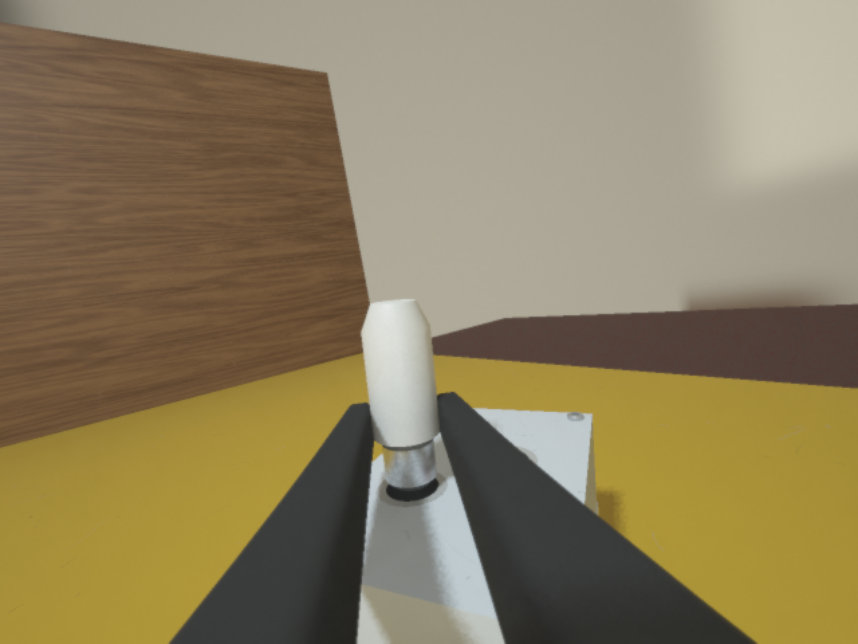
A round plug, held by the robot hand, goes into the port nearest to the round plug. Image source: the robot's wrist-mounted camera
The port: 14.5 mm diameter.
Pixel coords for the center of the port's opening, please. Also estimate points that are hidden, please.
(412,486)
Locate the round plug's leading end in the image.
(412,481)
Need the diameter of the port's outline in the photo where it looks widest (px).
53 px
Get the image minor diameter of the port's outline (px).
27 px
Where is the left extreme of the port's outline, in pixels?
(385,490)
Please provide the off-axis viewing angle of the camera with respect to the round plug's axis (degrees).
62°
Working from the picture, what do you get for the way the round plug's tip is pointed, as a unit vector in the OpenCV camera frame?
[0.09, 0.99, 0.13]
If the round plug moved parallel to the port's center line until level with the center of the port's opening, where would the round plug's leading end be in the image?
(412,486)
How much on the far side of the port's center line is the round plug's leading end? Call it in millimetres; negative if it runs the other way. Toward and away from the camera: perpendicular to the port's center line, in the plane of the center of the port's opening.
0.0
